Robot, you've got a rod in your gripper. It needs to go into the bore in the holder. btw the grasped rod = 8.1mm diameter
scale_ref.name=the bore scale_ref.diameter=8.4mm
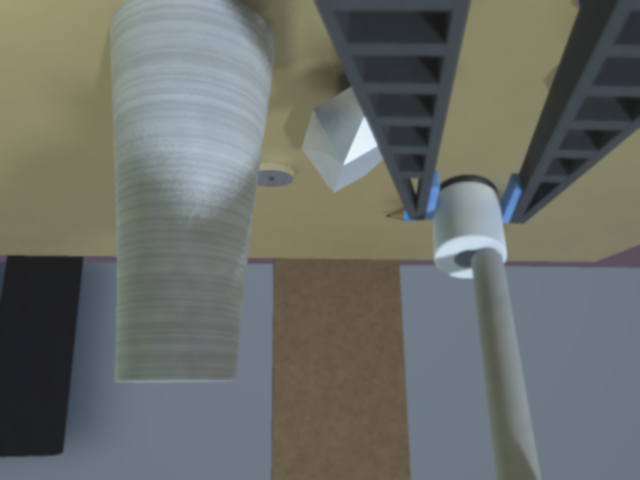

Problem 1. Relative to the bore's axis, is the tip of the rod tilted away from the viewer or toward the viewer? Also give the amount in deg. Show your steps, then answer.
If it were straight, the rod would be seen about 54° from end-on
It's seen about 47° from end-on
Its tail end leans 54 - 47 = 7° toward the viewer, so its tip points away from the viewer
Final answer: 7 degrees away
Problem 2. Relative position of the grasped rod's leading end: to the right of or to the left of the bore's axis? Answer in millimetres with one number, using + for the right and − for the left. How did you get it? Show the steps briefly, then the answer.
Tip at (486, 257), bore at (469, 258)
Gap along the axis ≈ 0.5 mm
Pushed straight in, it lands at (486, 256)
Its miss has a component of 16.6 px to the right
Scale that way ≈ 3.9 px/mm
Offset = 16.6 / 3.9 = 4.3 mm
Final answer: 4.3
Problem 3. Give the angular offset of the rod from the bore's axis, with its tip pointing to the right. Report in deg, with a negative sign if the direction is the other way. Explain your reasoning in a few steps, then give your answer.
Tip at (486, 257)
50 mm back along its center line: (512, 438)
If it were straight, that would be at (507, 449)
The difference has a component of 5.9 px to the right
At about 5.14 px/mm, that's 5.9 / 5.14 = 1.1 mm
Its tail end leans asin(1.1 / 50) = 1° that way, so its tip points to the left
Final answer: -1
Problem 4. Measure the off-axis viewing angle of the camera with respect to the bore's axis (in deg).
54
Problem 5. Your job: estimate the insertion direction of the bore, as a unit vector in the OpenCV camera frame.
[0.10, -0.78, 0.62]
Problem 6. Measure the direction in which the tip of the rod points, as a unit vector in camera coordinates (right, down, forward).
[0.11, -0.71, 0.70]
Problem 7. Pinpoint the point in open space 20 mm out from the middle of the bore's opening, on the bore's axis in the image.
(475, 324)
